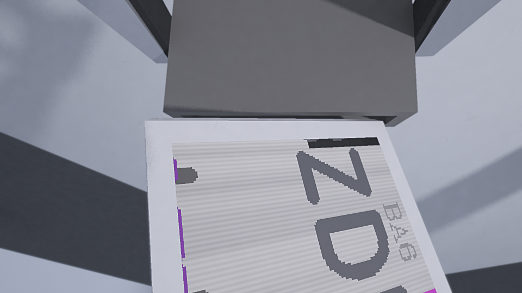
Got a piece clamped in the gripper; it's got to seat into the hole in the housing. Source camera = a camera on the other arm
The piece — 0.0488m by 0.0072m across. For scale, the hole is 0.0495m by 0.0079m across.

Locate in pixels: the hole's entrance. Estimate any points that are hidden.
[283, 119]
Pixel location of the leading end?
[278, 124]
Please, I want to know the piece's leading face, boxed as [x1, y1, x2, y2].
[152, 117, 373, 131]
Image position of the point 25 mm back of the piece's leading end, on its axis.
[310, 257]
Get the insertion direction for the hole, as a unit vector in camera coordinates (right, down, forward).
[0.04, -0.99, 0.15]
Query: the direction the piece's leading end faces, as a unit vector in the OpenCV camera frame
[-0.19, -0.92, 0.35]
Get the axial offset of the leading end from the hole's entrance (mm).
3.9 mm
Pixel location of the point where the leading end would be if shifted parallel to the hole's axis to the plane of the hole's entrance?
[278, 105]
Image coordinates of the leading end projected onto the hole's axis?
[283, 135]
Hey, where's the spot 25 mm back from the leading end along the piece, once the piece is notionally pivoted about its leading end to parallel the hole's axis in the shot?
[274, 255]
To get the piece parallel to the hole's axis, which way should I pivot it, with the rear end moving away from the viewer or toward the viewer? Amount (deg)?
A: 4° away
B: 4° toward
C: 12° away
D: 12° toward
C
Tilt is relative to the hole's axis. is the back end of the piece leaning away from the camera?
no
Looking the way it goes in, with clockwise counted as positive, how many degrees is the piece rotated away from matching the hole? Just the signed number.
+30
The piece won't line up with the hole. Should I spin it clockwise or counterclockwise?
Spin it 30° counterclockwise.
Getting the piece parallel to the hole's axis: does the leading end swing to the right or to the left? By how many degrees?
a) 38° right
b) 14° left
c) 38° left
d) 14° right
d
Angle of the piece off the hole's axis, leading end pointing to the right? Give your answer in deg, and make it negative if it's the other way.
-14
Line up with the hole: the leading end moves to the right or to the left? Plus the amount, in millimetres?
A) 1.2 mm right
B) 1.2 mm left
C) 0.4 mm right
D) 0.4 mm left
A
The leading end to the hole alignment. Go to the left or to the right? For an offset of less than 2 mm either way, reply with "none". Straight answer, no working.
none
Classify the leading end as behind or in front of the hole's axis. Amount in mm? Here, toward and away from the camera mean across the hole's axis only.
in front, 11.3 mm
